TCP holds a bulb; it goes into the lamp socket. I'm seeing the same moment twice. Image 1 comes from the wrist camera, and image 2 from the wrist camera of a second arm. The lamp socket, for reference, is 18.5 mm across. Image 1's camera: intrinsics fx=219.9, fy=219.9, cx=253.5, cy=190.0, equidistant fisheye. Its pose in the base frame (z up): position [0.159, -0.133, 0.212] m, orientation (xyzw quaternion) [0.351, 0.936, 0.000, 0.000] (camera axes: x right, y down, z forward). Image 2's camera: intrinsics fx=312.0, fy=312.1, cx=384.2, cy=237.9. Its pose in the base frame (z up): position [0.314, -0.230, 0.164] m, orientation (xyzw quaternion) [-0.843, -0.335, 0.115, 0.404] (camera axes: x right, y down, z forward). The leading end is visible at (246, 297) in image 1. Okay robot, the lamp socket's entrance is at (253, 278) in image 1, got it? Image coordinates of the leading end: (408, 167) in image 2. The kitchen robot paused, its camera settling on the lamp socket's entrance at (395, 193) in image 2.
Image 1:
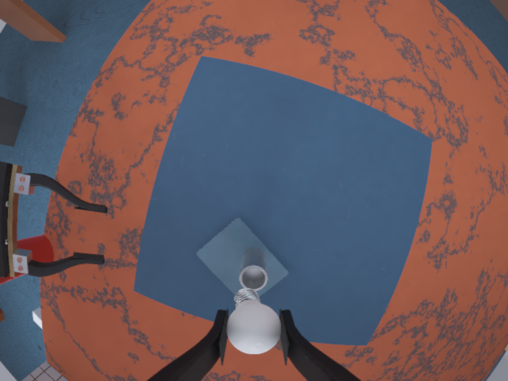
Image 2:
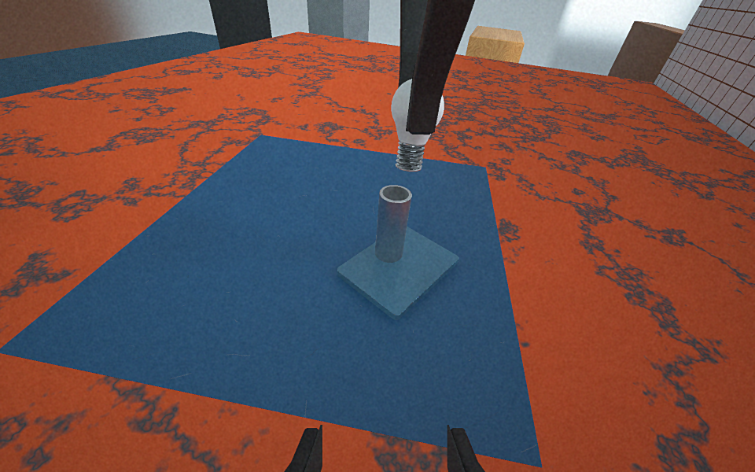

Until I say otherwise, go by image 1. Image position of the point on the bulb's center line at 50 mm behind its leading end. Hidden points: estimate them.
(258, 344)
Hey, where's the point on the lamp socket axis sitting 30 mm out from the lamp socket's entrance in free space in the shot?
(253, 296)
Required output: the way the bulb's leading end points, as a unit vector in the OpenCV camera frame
[-0.15, -0.05, 0.99]
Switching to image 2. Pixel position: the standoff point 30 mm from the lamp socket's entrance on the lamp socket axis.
(400, 152)
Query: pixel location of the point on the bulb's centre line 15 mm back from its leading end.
(411, 144)
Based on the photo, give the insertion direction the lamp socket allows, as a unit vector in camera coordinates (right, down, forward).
[-0.08, 0.76, 0.65]
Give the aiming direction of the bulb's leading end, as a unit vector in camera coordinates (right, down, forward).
[-0.11, 0.85, 0.52]
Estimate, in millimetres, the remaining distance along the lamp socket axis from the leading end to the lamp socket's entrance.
22 mm
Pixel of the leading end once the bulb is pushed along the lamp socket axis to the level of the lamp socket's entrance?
(404, 197)
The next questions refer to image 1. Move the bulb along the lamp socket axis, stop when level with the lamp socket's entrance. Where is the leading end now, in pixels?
(247, 284)
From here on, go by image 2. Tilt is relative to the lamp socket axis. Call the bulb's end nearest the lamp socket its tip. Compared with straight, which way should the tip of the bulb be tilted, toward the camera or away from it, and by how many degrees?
Away from the camera, 9°
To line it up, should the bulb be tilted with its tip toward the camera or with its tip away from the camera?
Tilt it 9° with its tip away from the camera.
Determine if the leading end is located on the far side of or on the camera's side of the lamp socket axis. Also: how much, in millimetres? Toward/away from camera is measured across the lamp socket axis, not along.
Camera's side, 4 mm
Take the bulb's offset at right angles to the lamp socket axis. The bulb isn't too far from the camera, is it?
No, it isn't.
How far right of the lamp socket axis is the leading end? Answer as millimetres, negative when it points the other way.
6
